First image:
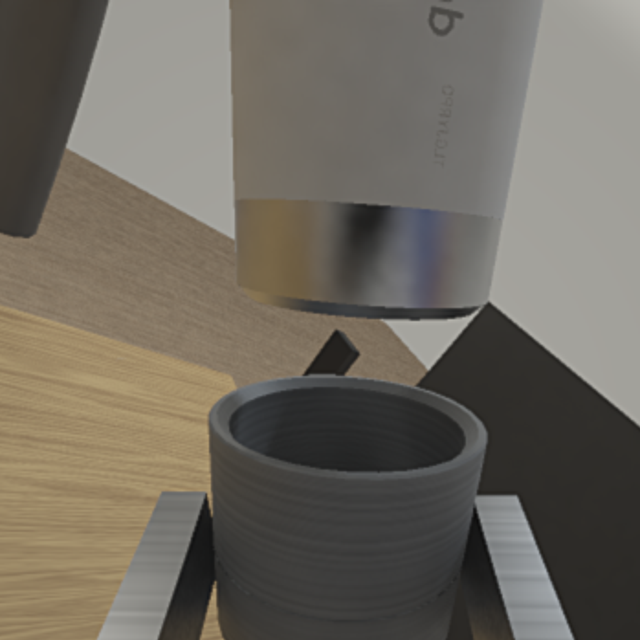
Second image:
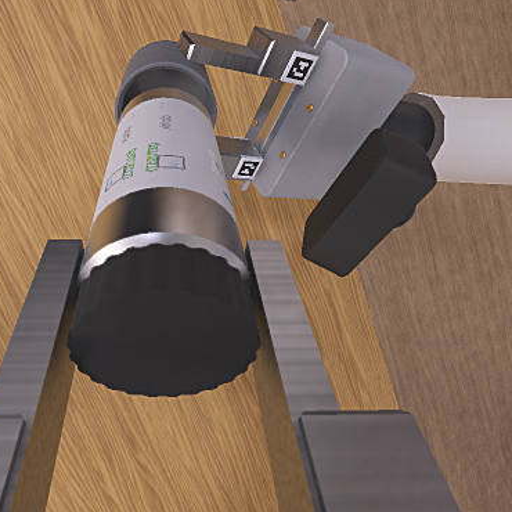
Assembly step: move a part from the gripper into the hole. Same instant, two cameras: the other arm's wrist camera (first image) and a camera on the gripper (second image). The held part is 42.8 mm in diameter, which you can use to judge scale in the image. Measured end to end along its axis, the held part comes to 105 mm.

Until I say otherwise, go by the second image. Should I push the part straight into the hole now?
Yes. It's lined up and straight, so push it straight in.
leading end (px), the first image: [360, 300]
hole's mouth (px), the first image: [348, 412]
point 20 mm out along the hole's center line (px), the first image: [356, 306]
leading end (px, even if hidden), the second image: [165, 131]
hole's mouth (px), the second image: [165, 114]
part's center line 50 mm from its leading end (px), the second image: [165, 196]
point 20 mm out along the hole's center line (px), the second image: [165, 132]
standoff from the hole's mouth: 21.0 mm
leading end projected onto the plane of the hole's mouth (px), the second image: [165, 113]
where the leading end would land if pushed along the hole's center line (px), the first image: [352, 412]
